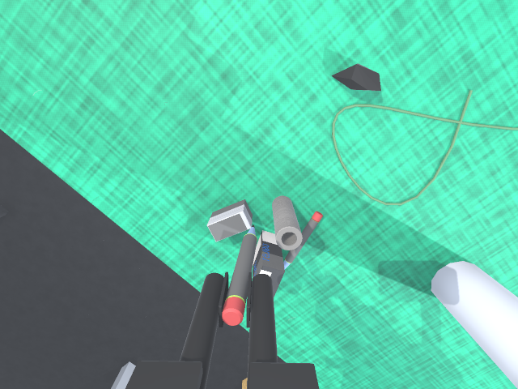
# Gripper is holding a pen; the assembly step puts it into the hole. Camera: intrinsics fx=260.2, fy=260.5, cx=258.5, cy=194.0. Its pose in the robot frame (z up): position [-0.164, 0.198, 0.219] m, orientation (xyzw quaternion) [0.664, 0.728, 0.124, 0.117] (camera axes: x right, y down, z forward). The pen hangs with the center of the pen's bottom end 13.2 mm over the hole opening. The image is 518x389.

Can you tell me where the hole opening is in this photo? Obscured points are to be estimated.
x=289, y=238

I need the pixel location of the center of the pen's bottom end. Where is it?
x=253, y=225

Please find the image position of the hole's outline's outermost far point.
x=289, y=245

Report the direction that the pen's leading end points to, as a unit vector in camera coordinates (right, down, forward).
[0.08, -0.34, 0.94]

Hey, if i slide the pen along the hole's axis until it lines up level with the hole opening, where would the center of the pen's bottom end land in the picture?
x=253, y=217

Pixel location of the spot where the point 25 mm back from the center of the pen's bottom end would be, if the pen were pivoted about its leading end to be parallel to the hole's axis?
x=252, y=242

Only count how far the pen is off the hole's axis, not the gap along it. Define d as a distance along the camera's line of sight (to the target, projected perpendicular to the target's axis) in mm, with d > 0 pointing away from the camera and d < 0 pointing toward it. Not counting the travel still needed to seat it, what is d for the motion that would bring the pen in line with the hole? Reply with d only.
21.8

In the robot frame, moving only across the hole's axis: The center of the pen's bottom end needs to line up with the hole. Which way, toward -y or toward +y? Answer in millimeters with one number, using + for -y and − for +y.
-30.6

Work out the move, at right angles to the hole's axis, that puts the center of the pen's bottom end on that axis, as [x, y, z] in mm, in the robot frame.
[16.3, 30.6, 0.0]

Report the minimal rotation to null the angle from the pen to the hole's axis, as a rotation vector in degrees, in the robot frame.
[-5, -1, 0]

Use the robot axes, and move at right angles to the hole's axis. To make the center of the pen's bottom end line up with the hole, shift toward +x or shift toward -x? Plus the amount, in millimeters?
+x, 16.3 mm

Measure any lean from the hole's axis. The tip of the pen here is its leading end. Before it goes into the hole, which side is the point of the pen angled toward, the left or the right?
It's angled toward the right.

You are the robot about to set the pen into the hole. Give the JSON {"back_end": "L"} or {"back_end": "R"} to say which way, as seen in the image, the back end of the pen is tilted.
{"back_end": "L"}

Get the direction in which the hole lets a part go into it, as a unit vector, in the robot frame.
[0.00, 0.00, -1.00]

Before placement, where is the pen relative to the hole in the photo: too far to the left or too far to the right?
It's too far to the left.

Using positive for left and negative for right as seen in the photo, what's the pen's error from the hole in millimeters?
+26.9 mm
